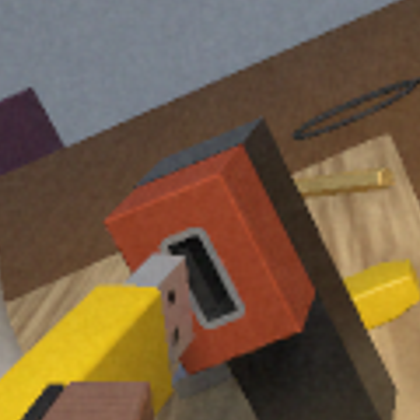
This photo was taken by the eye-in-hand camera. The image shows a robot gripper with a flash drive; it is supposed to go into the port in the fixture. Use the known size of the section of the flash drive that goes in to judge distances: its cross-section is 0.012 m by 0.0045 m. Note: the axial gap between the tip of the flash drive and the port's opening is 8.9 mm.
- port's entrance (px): [202, 278]
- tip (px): [173, 296]
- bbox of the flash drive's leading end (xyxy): [151, 253, 194, 338]
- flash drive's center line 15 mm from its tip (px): [125, 351]
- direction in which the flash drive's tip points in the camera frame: [0.12, -0.35, 0.93]
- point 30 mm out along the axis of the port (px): [140, 377]
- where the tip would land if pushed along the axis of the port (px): [190, 271]
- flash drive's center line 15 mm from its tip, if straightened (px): [140, 345]
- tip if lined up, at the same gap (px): [187, 303]
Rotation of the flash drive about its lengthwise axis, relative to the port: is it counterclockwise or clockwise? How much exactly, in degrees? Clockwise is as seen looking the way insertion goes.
clockwise, 22.5°
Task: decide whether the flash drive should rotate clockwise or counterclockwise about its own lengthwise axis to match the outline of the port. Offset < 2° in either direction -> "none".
counterclockwise
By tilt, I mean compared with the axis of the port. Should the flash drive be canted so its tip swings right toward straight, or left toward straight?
Left
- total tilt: 7.9°
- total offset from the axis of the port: 2.0 mm
